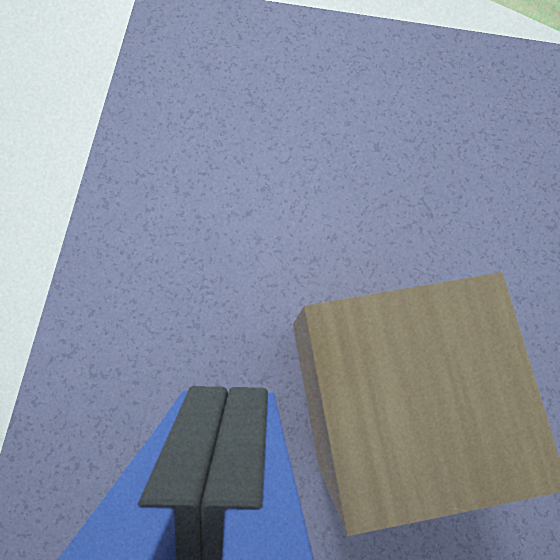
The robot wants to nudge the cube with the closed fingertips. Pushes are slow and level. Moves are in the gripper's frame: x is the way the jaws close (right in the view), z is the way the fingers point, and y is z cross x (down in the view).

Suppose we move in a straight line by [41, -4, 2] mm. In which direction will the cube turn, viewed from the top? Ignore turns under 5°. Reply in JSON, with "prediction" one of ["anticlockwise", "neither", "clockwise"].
{"prediction": "anticlockwise"}

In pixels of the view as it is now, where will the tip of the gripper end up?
[398, 411]

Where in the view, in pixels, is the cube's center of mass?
[395, 385]
